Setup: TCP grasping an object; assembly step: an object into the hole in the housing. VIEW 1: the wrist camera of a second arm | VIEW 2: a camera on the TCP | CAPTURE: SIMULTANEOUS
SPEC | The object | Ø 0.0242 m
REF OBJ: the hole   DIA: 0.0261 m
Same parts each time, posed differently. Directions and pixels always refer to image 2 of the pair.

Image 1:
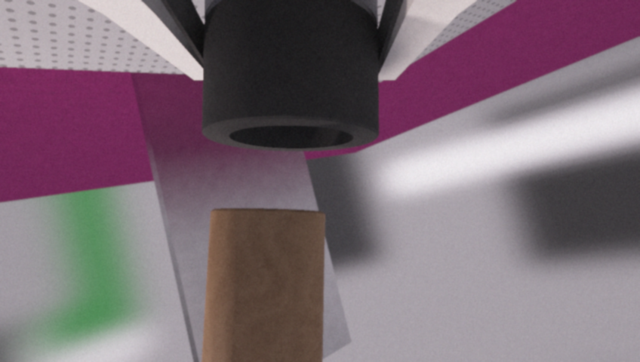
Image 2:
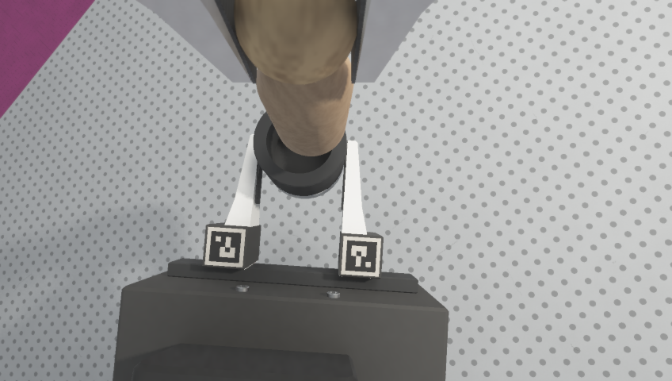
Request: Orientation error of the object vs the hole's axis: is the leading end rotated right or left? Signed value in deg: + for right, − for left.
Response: 0.0

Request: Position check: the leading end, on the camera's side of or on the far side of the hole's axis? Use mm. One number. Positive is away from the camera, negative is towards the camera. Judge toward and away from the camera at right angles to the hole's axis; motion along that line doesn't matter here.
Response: 1

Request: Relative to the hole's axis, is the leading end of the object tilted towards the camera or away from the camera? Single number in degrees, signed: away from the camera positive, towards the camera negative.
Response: 4.0
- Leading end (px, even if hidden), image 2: [311, 122]
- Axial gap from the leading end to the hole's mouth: 15 mm

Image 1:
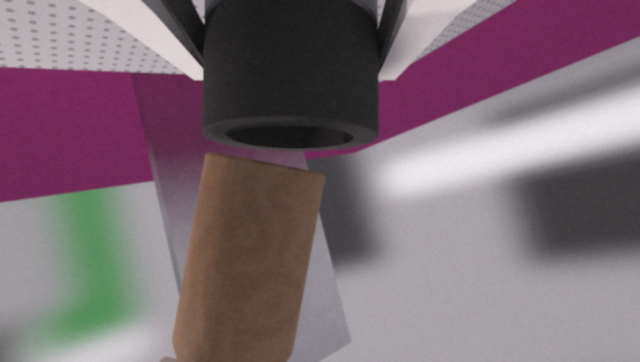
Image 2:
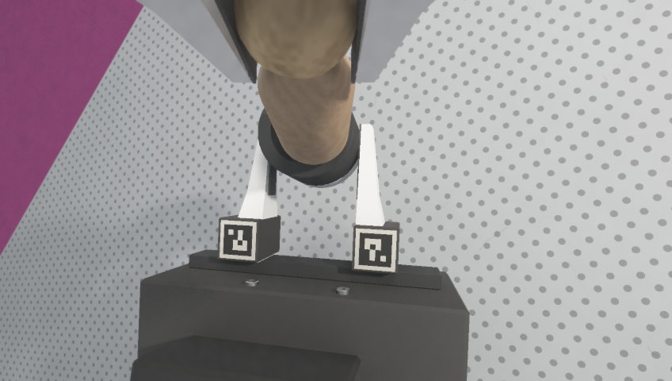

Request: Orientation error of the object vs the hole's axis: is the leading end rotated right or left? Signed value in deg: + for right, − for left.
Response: -10.7

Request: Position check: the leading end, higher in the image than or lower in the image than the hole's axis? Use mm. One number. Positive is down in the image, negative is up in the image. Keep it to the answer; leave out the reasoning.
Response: 3

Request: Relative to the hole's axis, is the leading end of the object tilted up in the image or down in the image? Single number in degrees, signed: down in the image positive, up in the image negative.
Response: 3.1
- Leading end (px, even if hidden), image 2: [313, 130]
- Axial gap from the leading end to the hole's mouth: 5 mm
